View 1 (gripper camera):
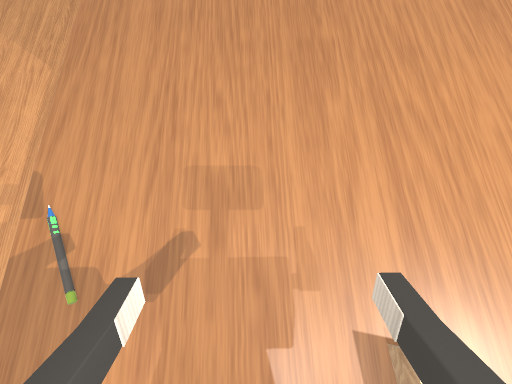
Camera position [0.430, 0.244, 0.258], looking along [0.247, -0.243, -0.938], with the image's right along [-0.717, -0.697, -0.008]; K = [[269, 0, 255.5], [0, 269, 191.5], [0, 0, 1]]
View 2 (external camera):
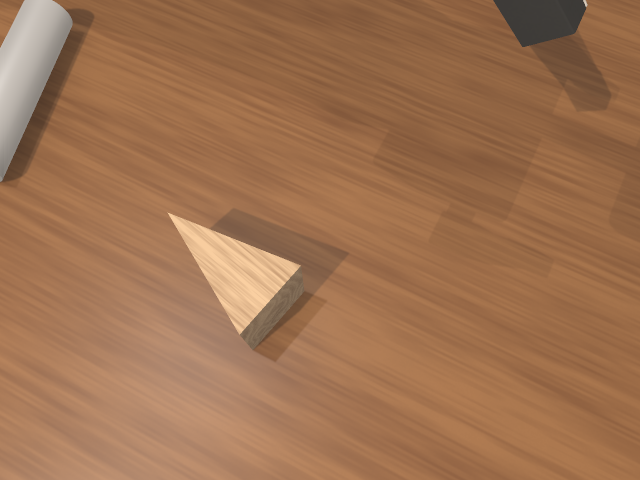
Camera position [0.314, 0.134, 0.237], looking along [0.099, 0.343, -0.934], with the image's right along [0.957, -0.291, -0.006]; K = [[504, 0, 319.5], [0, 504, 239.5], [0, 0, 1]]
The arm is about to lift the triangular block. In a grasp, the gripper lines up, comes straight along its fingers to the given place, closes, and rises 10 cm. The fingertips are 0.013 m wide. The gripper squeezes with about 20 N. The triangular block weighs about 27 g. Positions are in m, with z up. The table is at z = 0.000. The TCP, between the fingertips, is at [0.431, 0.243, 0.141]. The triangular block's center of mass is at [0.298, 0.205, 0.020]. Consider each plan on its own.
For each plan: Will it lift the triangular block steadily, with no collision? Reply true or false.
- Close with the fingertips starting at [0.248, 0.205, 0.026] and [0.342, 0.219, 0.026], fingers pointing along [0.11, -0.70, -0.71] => true
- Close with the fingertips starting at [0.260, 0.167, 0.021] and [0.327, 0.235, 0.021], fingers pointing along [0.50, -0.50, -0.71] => true
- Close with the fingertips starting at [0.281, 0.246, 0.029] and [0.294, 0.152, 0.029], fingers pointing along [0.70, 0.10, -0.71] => true
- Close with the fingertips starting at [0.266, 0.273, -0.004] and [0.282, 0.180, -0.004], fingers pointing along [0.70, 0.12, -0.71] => false
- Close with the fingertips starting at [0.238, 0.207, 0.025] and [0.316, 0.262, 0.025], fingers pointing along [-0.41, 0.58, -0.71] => true
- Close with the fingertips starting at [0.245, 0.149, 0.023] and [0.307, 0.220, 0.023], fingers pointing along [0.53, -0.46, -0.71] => true
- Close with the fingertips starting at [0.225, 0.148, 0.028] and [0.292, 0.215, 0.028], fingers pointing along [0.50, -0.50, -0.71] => false
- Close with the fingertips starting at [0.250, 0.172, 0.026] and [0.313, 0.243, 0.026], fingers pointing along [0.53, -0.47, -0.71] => true
